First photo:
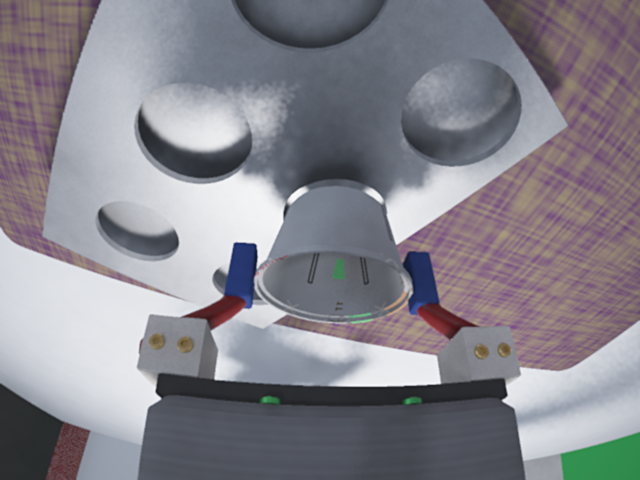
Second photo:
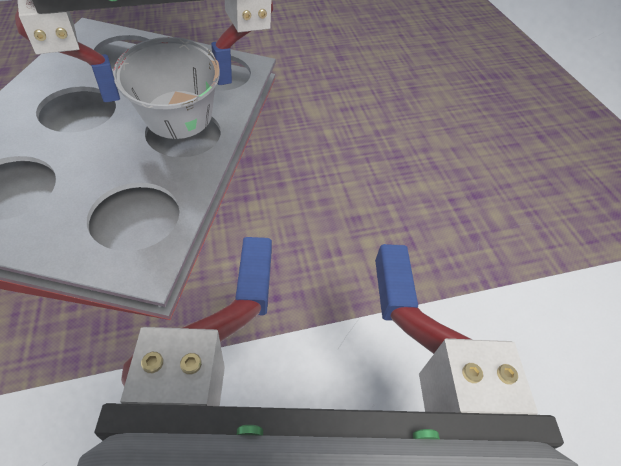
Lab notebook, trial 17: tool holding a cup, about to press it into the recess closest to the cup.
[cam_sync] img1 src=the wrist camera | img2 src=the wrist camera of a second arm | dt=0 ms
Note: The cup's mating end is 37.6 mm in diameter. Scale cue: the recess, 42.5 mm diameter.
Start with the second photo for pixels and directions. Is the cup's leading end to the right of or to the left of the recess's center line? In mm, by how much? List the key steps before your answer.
Leading end at (178, 114), recess at (183, 131)
Gap along the axis ≈ 7.2 mm
Pushed straight in, it lands at (180, 124)
Its miss has a component of 1.9 px to the left
Scale that way ≈ 1.77 px/mm
Offset = 1.9 / 1.77 = 1.1 mm
=> Left, 1.1 mm

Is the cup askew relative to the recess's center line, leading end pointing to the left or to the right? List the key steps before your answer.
Leading end at (178, 114)
30 mm back along its center line: (167, 70)
If it were straight, that would be at (170, 66)
The difference has a component of 3.4 px to the left
At about 2.02 px/mm, that's 3.4 / 2.02 = 1.7 mm
Its tail end leans asin(1.7 / 30) = 3° that way, so its leading end points to the right
=> Right

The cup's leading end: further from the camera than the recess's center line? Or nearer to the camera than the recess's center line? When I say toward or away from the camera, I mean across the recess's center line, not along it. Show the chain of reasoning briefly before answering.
The second photo: leading end at (178, 114), recess at (183, 131)
The first photo: leading end at (337, 220), recess at (335, 219)
Let g be the gap along the axis, d the offset away from the second photo's camera, and s the offset to the right in the second photo
s ≈ -1.1 mm
In the second photo it looks 10.0 mm out along the axis: 0.77 g + 0.64 d = 10.0
In the first photo it looks 0.5 mm out along the axis: 0.73 g - 0.66 d + 0.18 s = 0.5
Solving: g = 7.2 mm, d = 6.9 mm
=> Further

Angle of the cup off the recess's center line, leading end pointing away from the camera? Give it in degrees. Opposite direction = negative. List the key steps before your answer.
If it were straight, the cup would be seen about 52° from end-on
It's seen about 47° from end-on
Its tail end leans 52 - 47 = 5° nearer to the camera, so its leading end points further from the camera
=> +5
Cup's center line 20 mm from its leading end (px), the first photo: (334, 266)
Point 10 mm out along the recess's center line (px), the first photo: (335, 238)
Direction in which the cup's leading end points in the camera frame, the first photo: [0.08, -0.82, 0.56]
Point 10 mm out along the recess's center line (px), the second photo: (181, 117)
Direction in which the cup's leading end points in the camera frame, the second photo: [-0.09, 0.50, 0.86]
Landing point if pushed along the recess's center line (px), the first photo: (336, 206)
